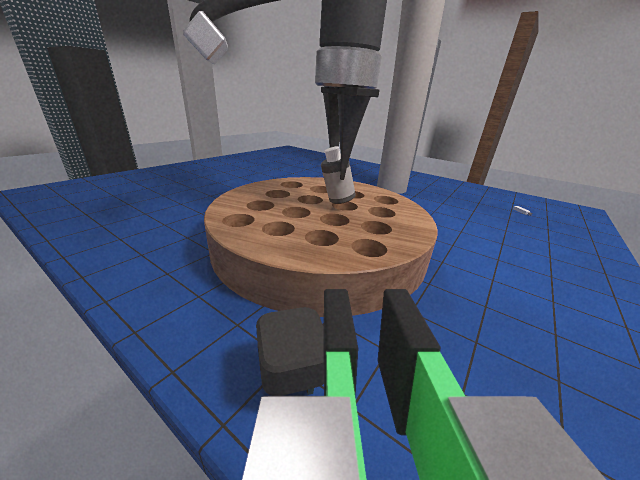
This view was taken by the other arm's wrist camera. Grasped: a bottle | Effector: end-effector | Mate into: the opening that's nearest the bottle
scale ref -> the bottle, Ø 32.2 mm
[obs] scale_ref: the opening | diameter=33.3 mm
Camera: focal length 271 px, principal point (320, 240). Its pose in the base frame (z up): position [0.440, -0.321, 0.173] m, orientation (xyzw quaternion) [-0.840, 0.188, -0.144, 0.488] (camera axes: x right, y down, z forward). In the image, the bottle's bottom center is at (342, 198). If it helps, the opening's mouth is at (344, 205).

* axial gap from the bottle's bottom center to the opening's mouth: 13.0 mm
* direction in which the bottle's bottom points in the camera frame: [0.24, 0.84, 0.49]

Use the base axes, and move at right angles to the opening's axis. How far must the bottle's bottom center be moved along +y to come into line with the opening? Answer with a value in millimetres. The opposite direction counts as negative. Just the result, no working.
7.8
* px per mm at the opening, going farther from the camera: 0.3
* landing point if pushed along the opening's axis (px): (341, 208)
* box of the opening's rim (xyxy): [331, 200, 357, 210]

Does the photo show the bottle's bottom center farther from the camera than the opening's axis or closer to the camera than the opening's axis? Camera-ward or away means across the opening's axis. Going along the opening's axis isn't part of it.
closer
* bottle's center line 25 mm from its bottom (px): (338, 179)

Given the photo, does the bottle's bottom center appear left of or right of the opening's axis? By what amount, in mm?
3.5 mm left

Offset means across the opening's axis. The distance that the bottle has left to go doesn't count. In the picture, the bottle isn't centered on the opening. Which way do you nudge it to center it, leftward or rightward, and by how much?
Rightward, 3.5 mm
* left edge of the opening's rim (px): (331, 204)

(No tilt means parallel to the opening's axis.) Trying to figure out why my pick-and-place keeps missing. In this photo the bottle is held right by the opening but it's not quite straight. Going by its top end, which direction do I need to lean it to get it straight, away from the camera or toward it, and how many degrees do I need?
Away from the camera, 3.8°

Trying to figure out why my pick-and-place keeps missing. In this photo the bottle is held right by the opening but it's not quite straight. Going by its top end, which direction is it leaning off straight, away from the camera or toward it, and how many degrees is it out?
Toward the camera, 3.8°

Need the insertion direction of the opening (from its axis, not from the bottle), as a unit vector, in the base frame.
[0.00, 0.00, -1.00]

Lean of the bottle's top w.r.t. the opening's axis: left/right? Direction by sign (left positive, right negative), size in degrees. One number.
17.0

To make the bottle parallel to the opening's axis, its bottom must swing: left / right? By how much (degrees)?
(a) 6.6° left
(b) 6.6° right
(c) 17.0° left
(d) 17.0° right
c
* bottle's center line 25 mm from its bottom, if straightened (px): (344, 178)

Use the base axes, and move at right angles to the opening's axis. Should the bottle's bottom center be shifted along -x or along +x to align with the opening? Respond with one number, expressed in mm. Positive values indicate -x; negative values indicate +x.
-9.5

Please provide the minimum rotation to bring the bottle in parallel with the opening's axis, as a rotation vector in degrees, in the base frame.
[6, 16, 0]
